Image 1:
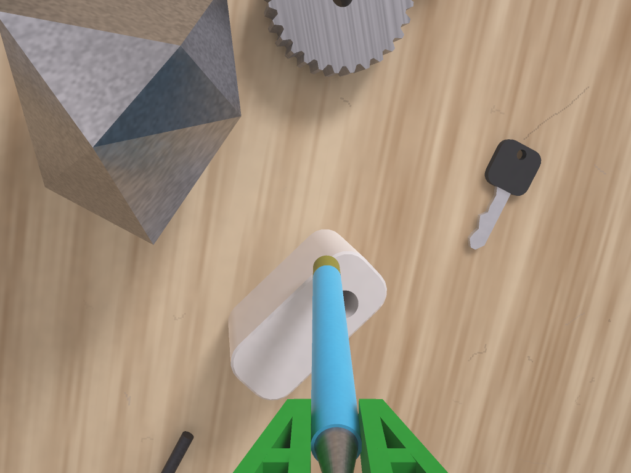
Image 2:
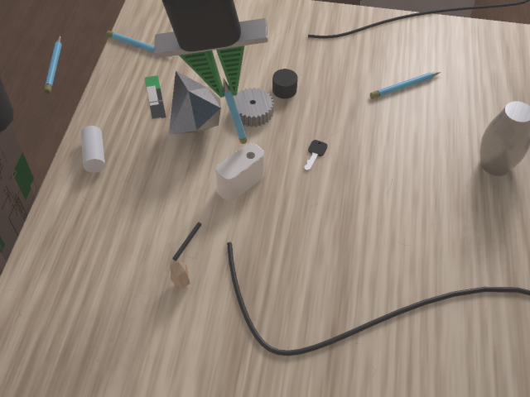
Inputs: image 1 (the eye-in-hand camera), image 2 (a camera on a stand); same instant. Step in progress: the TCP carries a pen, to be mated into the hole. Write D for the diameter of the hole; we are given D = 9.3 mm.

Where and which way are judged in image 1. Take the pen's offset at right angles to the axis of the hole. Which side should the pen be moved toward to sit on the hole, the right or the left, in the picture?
right
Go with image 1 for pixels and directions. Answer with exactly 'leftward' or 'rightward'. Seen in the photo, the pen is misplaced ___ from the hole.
leftward
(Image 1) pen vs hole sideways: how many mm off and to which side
7.0 mm, left
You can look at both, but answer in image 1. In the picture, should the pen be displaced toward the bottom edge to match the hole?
Yes
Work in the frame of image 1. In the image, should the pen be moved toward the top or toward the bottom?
Bottom
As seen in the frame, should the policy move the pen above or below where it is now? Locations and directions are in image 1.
Below
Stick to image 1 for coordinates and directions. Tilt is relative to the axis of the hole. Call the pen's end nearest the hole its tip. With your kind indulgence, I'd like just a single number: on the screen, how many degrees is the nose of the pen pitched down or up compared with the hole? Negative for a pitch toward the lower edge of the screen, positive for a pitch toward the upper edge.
+4°
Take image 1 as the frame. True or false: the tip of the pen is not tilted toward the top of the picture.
False
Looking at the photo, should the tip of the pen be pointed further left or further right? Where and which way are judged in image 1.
It should be pointed further left.
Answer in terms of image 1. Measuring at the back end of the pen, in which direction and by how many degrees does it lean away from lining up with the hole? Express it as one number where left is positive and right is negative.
+10°
